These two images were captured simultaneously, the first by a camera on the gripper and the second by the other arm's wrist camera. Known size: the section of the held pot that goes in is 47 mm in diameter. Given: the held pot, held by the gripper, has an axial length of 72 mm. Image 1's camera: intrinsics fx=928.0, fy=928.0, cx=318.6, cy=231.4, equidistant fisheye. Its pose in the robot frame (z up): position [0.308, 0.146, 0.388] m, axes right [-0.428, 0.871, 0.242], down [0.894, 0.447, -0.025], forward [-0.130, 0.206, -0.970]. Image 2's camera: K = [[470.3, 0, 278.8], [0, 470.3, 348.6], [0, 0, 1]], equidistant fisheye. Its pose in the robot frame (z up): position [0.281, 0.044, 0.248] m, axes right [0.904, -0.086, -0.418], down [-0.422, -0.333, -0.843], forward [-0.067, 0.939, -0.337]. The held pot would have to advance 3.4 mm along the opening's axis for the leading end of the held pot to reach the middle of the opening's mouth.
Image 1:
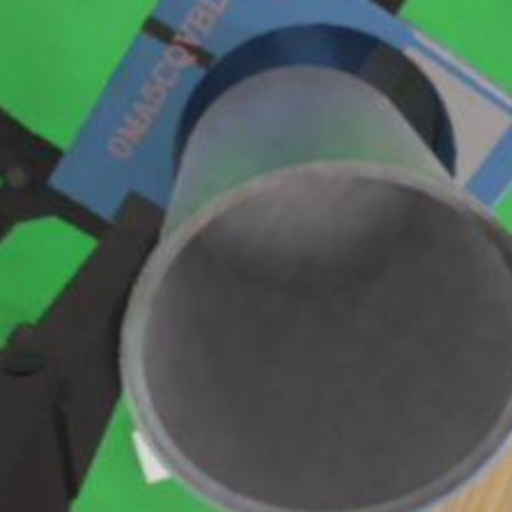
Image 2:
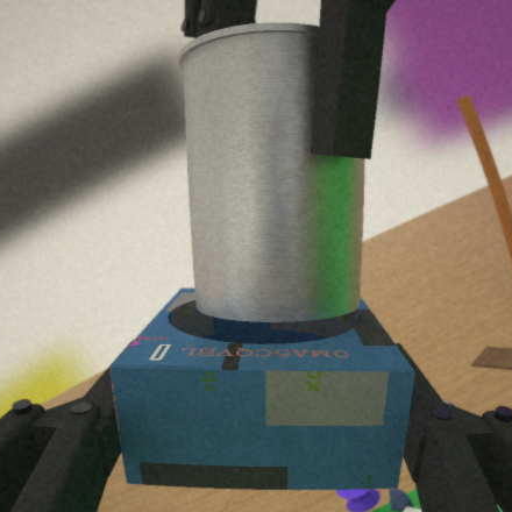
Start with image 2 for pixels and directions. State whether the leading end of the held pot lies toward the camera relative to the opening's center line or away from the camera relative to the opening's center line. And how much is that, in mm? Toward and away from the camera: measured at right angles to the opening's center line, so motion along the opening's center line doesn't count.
Toward, 1 mm
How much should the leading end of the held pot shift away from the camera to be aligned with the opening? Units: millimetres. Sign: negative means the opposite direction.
1
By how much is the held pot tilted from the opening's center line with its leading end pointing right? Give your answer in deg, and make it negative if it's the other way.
1.5
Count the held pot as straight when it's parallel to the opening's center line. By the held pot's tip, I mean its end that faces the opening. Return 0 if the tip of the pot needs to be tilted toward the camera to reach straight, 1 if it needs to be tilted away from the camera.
1
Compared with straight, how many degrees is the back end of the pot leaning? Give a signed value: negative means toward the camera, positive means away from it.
+2.3°
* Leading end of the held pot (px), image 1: [301, 184]
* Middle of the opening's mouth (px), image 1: [315, 165]
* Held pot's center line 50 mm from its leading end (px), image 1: [323, 294]
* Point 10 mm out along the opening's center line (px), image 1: [316, 180]
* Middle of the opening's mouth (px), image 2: [264, 313]
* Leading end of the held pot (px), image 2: [277, 302]
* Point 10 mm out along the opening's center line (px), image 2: [264, 279]
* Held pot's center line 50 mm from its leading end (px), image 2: [275, 128]
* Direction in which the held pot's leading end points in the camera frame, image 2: [0.01, 0.96, 0.30]
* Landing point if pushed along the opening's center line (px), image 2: [277, 313]
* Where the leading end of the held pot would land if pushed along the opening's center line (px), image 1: [301, 179]
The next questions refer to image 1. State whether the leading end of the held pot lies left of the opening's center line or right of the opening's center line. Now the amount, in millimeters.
Left, 3 mm
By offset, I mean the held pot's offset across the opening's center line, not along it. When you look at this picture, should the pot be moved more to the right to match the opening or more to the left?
right
